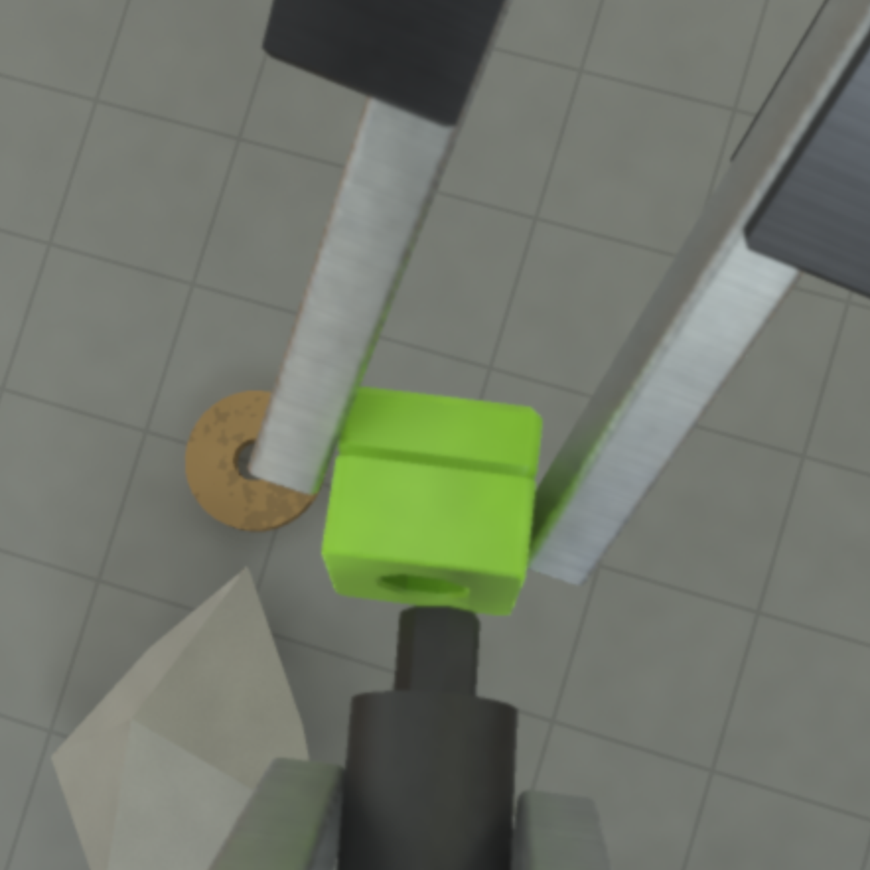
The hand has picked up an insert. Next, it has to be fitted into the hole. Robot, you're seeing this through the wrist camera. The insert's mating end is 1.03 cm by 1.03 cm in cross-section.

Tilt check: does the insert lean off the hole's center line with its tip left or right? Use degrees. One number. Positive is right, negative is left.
-4
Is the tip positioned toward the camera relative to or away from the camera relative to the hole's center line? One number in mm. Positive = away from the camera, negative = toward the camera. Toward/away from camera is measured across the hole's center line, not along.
-5.0
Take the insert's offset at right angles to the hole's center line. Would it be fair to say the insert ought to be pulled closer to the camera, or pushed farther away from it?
pushed
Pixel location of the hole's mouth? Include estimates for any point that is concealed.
x=422, y=587
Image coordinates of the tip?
x=440, y=614
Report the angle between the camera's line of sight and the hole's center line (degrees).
78°
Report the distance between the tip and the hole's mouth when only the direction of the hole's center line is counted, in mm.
4.5 mm
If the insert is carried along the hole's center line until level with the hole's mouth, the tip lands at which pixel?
x=444, y=582
